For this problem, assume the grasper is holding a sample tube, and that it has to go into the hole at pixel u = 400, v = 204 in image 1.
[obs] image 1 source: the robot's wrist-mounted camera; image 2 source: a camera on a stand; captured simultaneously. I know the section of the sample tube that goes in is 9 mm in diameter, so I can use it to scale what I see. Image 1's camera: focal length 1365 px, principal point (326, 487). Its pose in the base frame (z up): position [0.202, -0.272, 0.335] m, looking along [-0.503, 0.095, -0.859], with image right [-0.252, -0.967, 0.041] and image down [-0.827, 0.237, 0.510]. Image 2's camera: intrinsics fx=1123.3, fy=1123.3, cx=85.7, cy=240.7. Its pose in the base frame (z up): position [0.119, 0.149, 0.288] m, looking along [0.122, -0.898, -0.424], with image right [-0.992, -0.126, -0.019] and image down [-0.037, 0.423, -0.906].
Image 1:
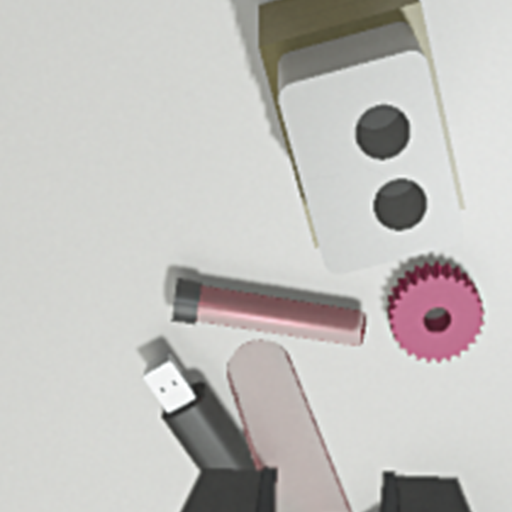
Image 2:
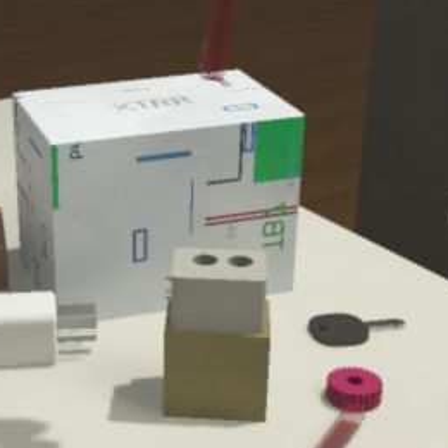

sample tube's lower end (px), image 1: (257, 365)
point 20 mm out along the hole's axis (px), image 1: (410, 241)
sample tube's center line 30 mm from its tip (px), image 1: (305, 495)
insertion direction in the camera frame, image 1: [-0.04, -0.51, 0.86]
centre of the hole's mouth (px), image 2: (240, 261)
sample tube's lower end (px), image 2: (211, 78)
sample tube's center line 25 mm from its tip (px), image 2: (223, 9)
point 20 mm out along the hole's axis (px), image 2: (242, 217)
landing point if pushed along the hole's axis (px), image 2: (205, 286)
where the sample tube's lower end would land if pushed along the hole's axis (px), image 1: (259, 169)
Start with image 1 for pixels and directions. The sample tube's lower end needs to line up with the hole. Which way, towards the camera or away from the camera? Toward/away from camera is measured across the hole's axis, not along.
away
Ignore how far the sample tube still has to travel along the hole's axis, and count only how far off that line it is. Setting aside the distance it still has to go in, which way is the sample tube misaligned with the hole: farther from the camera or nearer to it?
Nearer
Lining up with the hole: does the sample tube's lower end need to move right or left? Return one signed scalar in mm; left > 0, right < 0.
-26
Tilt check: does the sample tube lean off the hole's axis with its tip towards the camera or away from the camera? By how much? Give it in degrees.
towards, 7.0°
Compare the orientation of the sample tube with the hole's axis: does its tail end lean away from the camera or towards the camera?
away
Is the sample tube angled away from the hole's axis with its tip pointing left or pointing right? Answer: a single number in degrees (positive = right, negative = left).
-9.8
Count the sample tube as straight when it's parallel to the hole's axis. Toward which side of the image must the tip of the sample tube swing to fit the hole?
Right
